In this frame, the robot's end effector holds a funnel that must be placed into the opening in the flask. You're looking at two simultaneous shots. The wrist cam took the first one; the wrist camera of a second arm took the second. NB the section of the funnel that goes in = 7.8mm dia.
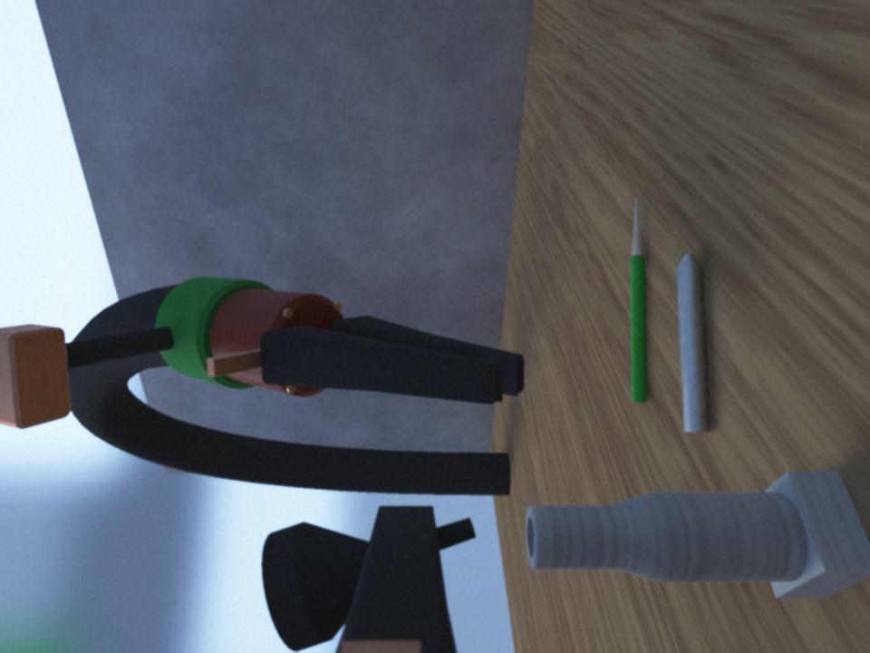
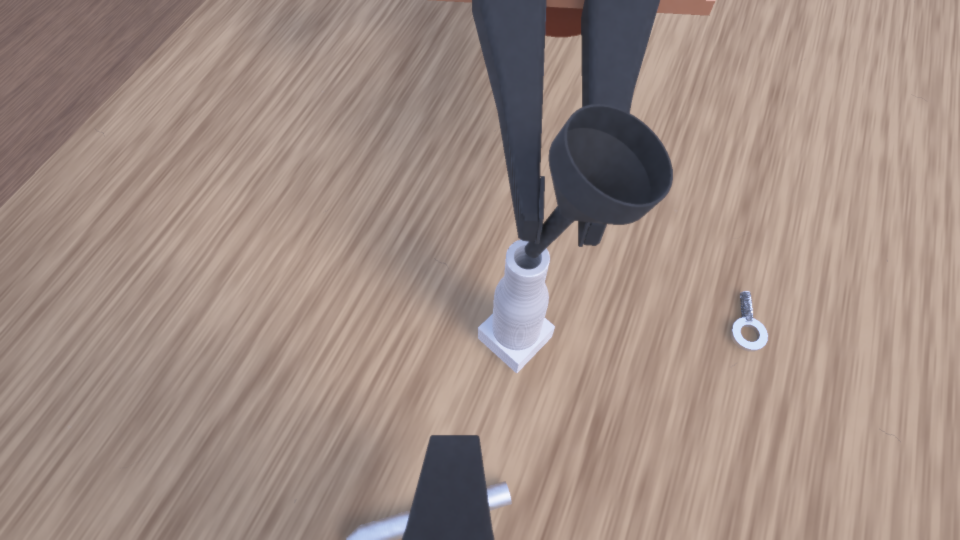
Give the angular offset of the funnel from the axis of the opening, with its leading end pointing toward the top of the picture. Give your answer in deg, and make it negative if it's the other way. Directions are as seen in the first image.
+17
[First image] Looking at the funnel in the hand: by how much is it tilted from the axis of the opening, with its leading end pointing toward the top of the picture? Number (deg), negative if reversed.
+17
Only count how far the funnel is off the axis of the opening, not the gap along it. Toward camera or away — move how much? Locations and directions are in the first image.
5.7 mm toward the camera.
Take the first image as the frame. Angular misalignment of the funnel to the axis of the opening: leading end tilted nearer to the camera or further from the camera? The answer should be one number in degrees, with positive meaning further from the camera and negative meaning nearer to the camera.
-10
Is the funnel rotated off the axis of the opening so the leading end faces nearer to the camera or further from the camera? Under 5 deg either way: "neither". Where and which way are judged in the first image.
nearer
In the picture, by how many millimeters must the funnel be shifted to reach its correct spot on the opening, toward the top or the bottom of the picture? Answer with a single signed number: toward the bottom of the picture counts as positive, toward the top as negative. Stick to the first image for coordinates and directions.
+2.9 mm
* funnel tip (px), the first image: (472, 527)
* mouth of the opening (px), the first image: (530, 537)
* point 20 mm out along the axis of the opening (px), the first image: (463, 537)
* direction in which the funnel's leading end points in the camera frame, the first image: [0.95, -0.32, -0.03]
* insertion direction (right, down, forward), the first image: [1.00, 0.01, 0.04]
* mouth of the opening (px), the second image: (527, 256)
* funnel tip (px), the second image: (532, 250)
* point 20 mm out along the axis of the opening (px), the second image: (532, 231)
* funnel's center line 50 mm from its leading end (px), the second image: (601, 174)
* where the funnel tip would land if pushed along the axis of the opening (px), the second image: (528, 271)
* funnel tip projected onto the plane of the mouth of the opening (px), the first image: (526, 527)
